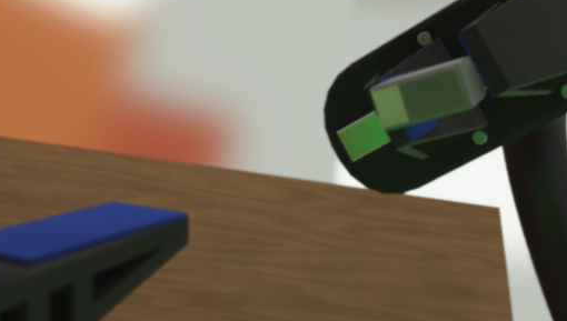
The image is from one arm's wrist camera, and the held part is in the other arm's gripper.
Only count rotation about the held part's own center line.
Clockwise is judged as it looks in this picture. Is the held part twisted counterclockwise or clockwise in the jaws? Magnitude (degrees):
clockwise, 13°
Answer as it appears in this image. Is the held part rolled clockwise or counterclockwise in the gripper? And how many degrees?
clockwise, 13°
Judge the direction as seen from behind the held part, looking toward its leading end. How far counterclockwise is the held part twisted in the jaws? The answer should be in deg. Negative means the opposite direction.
13
